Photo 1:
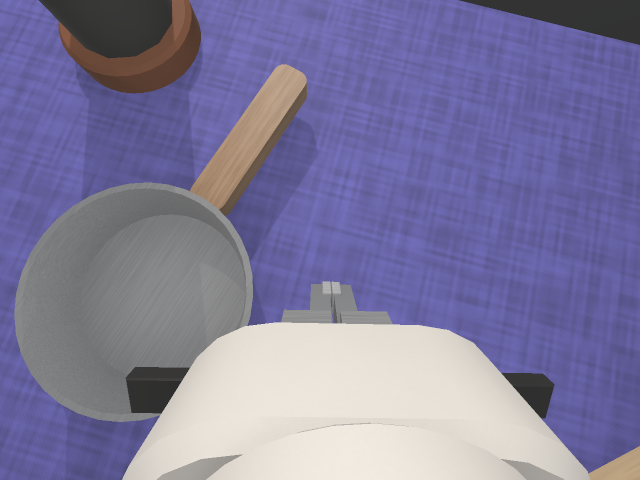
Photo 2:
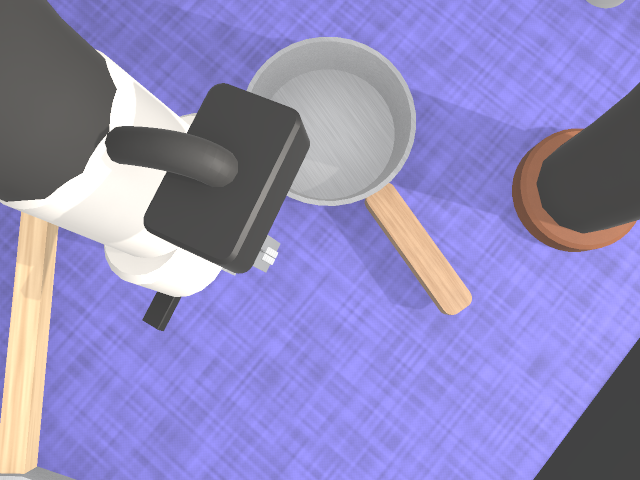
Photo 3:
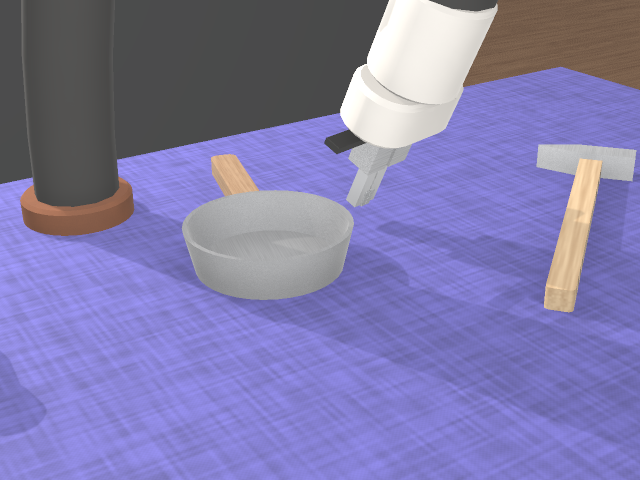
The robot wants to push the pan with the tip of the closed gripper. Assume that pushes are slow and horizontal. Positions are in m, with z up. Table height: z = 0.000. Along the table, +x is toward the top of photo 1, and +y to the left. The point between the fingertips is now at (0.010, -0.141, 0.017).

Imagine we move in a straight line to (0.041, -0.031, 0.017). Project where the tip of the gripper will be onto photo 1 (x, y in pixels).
(146, 238)

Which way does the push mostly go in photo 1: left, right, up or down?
left

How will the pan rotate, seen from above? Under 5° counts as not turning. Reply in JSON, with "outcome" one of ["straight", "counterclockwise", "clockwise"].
{"outcome": "counterclockwise"}
